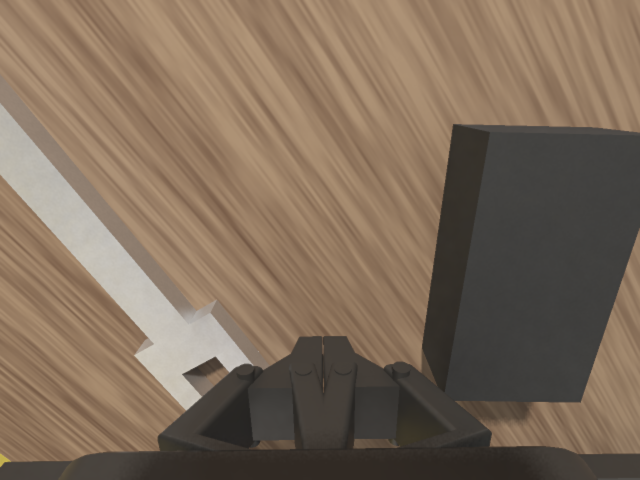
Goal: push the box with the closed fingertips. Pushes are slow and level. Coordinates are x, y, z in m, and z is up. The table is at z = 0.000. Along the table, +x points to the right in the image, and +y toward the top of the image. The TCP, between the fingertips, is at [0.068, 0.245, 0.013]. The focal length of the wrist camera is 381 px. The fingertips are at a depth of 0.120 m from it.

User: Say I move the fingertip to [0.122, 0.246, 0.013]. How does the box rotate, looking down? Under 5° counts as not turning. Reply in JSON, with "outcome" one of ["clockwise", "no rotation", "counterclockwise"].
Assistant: {"outcome": "counterclockwise"}
